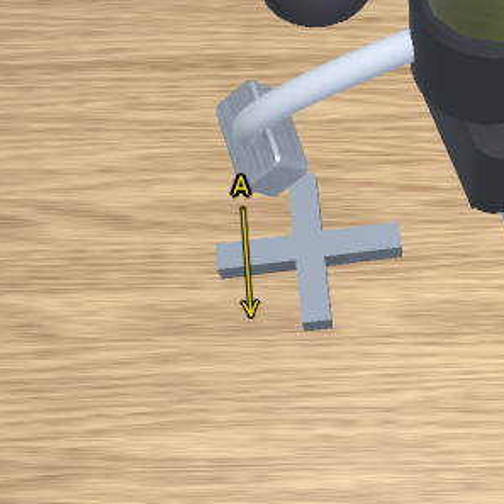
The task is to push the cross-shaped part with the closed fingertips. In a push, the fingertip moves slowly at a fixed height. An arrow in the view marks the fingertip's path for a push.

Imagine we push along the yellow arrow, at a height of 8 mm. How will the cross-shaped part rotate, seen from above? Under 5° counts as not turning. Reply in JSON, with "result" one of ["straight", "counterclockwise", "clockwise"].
{"result": "counterclockwise"}
